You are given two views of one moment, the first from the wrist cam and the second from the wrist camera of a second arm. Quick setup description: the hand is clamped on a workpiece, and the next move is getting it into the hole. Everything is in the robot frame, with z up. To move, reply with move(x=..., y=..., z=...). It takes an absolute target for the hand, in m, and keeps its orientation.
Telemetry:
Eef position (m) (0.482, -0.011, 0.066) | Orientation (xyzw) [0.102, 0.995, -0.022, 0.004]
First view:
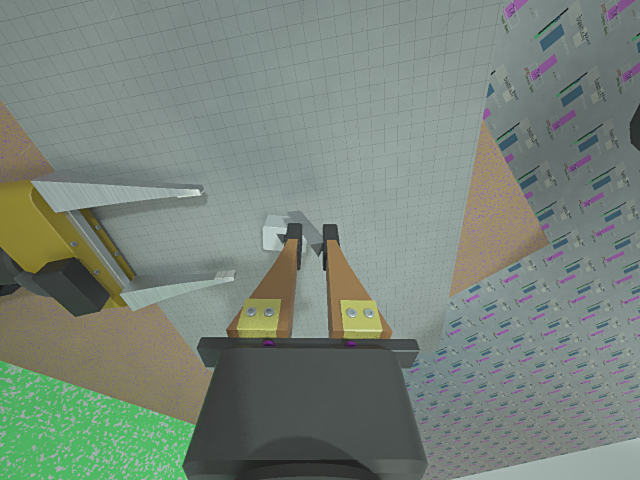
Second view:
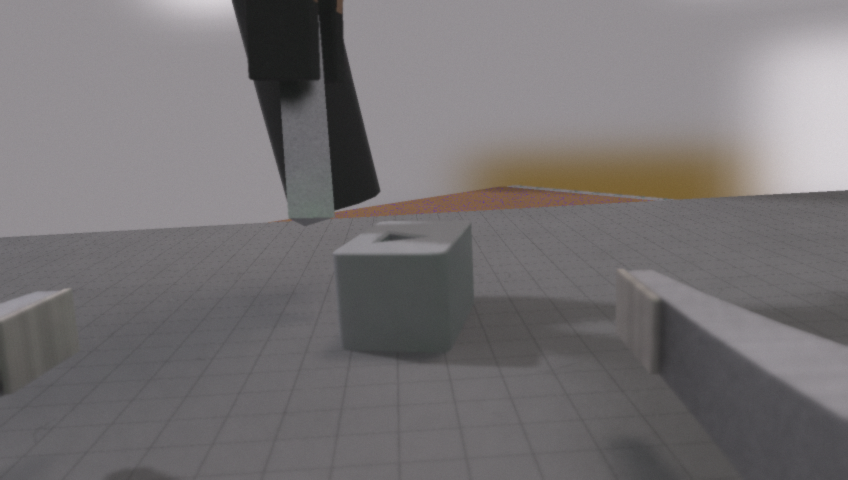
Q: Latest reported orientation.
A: [0.102, 0.995, -0.022, 0.004]
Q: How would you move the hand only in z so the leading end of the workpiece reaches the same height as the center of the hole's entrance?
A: move(x=0.482, y=-0.011, z=0.063)
